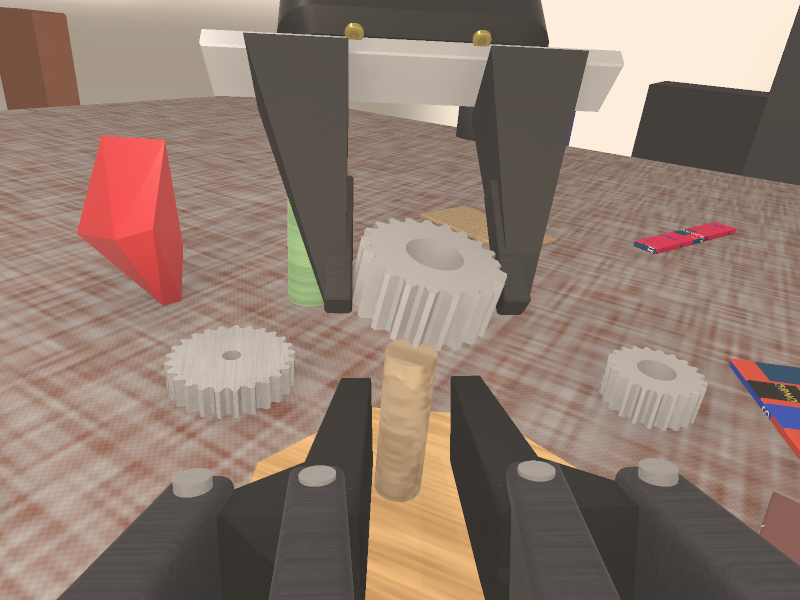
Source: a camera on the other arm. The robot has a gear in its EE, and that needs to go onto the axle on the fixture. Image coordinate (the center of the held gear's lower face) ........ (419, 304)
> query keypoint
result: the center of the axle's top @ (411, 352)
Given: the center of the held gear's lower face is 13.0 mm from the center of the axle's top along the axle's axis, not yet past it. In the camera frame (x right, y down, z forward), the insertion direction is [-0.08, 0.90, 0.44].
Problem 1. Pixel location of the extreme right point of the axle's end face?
(437, 354)
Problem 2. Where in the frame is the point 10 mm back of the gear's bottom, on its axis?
(430, 269)
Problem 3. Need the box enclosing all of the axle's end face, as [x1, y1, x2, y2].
[385, 338, 437, 366]
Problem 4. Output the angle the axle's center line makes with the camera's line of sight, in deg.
59.0
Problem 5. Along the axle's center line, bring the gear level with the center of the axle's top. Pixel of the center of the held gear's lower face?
(414, 351)
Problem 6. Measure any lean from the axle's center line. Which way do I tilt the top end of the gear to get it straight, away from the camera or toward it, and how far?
Away from the camera, 6.9 degrees
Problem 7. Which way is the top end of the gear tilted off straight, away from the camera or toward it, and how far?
Toward the camera, 6.9 degrees
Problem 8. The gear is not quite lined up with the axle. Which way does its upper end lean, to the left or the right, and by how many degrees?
To the right, 9.7°
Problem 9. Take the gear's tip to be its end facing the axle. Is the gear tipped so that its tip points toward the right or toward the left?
Its tip points toward the left.
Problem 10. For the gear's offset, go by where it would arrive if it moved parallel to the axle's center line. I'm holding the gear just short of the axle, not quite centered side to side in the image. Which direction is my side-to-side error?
Rightward.
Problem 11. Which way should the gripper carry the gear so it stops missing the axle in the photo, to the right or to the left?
It should carry it to the left.
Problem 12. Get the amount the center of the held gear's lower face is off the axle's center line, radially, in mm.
1
